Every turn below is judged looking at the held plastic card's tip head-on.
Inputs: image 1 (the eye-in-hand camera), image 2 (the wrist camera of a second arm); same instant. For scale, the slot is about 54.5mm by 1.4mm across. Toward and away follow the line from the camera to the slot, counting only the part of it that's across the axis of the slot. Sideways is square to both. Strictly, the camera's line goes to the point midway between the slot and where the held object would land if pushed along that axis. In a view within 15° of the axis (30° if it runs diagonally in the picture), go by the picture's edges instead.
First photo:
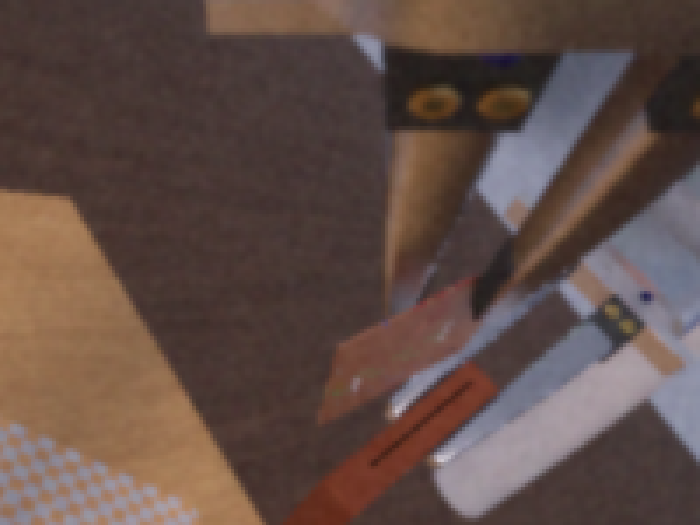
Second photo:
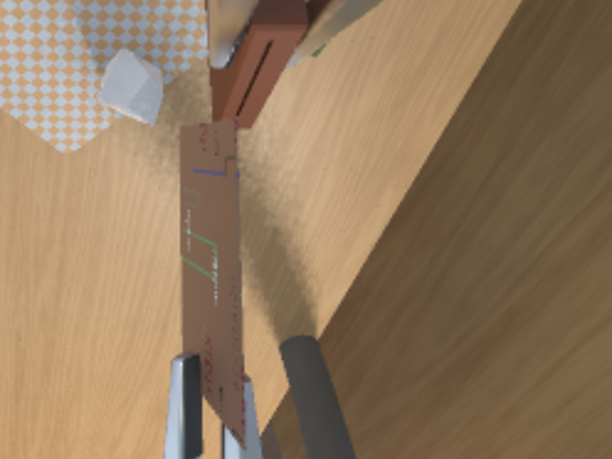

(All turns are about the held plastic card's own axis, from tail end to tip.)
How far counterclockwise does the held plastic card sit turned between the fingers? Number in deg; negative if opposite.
-28
